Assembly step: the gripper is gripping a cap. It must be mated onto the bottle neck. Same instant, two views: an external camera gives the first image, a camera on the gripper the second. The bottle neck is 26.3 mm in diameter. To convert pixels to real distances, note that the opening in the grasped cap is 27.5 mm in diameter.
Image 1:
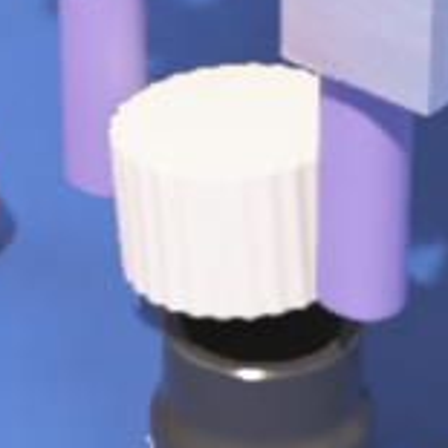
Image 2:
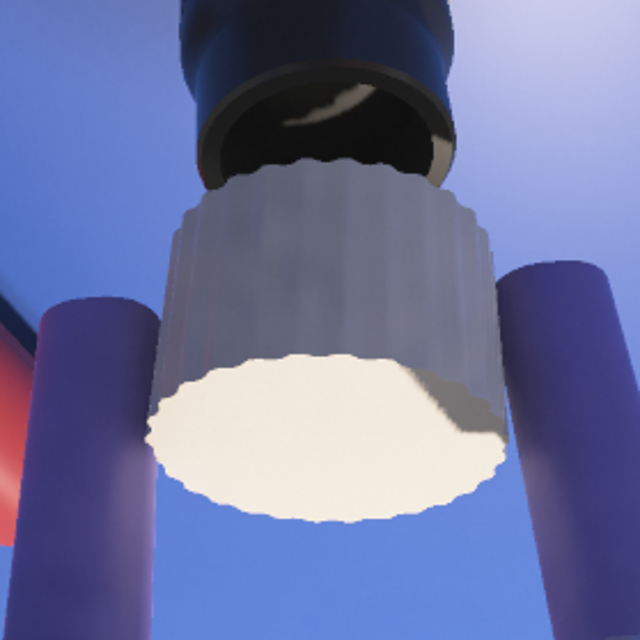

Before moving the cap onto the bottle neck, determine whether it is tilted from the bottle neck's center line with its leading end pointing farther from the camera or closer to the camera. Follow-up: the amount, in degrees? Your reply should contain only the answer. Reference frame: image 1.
Closer, 3°
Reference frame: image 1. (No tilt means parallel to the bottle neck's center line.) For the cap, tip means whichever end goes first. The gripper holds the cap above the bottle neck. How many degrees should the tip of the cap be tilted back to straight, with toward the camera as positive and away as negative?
-3°
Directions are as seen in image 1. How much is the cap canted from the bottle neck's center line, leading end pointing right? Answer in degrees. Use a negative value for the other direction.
4
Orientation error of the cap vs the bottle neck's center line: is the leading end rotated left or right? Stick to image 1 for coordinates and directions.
Right
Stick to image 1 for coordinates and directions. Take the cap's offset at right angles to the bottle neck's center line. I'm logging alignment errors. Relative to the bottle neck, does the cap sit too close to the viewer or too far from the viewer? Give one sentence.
It sits too close to the viewer.
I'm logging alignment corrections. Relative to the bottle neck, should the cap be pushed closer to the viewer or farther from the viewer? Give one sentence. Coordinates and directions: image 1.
It should be pushed farther from the viewer.
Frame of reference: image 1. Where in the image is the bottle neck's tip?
(262,316)
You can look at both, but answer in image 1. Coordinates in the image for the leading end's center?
(243,254)
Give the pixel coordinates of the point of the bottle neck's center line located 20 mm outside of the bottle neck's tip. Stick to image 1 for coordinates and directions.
(262,188)
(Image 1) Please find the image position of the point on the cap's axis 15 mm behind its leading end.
(235,153)
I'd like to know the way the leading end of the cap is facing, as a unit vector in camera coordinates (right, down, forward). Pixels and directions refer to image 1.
[0.14, 0.86, 0.49]
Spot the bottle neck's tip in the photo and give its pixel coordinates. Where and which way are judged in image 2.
(327,160)
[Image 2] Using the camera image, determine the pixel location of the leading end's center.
(331,266)
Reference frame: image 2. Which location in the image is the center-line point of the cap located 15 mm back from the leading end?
(328,401)
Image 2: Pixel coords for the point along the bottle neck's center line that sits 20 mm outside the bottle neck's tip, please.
(341,324)
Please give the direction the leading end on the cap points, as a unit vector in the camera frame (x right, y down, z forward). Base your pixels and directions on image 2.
[0.02, -0.80, 0.60]
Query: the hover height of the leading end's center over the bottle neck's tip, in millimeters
11.0 mm
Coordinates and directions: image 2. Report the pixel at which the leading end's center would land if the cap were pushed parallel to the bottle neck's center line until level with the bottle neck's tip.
(324,181)
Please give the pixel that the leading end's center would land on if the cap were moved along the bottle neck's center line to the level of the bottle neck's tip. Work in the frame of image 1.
(243,325)
